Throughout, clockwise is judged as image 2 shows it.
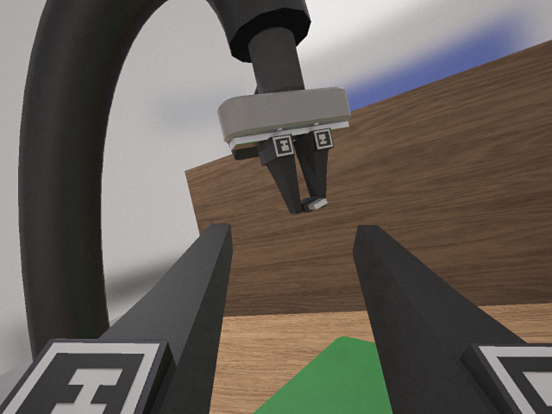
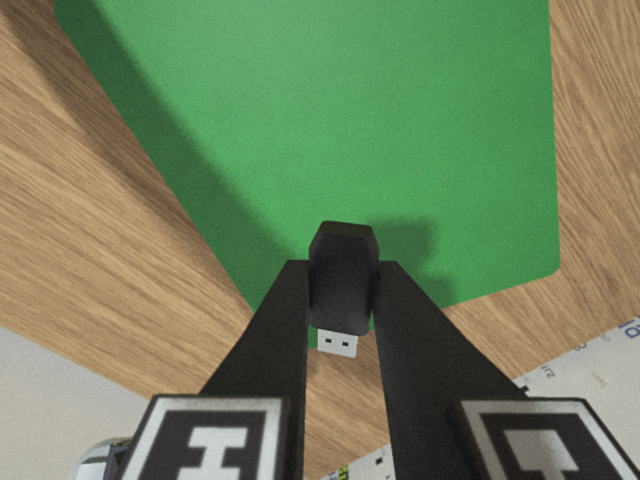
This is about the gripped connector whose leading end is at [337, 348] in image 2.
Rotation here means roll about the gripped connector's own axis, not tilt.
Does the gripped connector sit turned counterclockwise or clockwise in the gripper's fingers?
Clockwise
